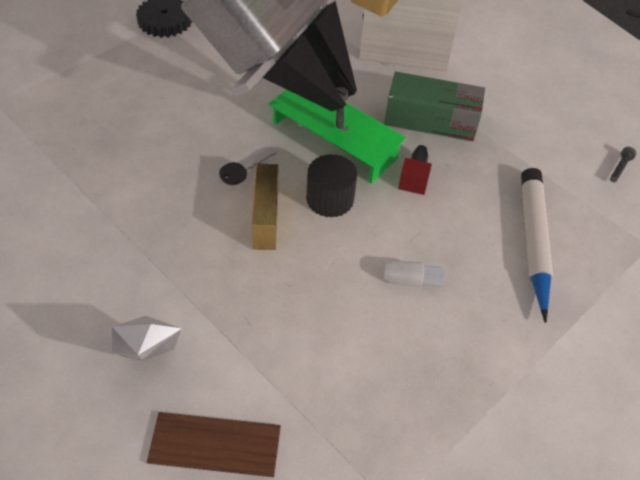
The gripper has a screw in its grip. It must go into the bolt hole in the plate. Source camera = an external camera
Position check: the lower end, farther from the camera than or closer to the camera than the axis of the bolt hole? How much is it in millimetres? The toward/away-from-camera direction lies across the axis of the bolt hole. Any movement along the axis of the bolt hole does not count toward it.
closer, 1.9 mm
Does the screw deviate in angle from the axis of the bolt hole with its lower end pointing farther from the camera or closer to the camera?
farther
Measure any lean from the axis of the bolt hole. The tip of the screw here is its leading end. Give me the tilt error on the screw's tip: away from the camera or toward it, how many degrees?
Away from the camera, 5°
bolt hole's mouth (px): (344, 128)
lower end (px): (339, 126)
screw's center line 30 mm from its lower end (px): (340, 99)
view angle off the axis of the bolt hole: 46°
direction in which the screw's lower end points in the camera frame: [0.02, 0.53, 0.85]
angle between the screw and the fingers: 45°
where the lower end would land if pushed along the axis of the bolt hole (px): (339, 129)
